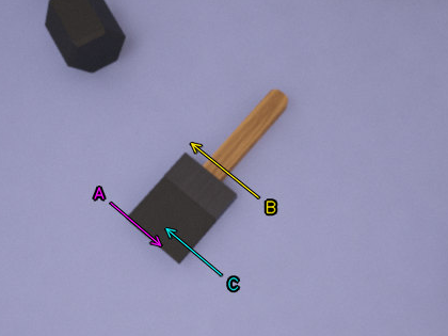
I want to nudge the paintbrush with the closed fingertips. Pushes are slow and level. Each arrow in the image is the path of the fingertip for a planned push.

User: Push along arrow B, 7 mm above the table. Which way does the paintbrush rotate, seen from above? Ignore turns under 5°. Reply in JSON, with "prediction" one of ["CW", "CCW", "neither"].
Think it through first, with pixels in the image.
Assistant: The push goes from [258, 197] to [191, 143].
In the image, it goes mostly left.
The center of mass is at [205, 181].
The push's line passes above the center of mass.
Pushing left, above the center of mass, turns it counterclockwise.
Answer: {"prediction": "CCW"}
